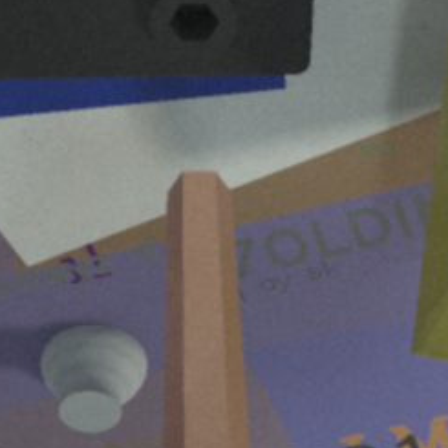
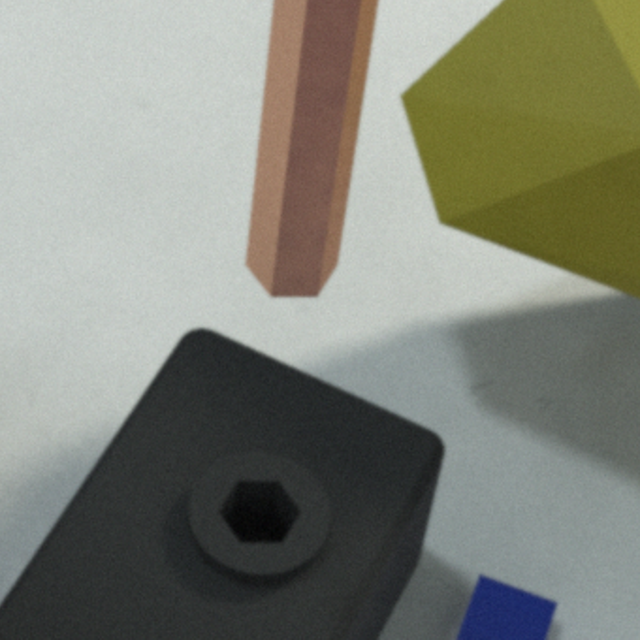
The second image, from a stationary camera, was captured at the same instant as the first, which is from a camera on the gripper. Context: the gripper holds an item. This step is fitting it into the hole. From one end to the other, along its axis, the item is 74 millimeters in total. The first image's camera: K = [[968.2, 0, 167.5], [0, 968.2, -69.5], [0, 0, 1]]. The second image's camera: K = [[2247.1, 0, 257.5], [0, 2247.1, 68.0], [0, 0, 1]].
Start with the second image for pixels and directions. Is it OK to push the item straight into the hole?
Yes. It's lined up and straight, so push it straight in.
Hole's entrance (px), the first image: [194, 22]
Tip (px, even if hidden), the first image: [199, 189]
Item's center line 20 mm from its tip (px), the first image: [202, 300]
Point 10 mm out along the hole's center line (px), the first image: [194, 53]
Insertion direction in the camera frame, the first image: [0.01, -0.46, 0.89]
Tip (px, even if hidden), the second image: [291, 268]
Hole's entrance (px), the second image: [259, 511]
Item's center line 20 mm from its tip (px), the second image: [308, 135]
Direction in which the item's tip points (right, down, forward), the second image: [-0.07, 0.68, 0.73]
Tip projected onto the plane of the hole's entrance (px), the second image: [259, 511]
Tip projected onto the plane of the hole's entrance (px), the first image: [193, 22]
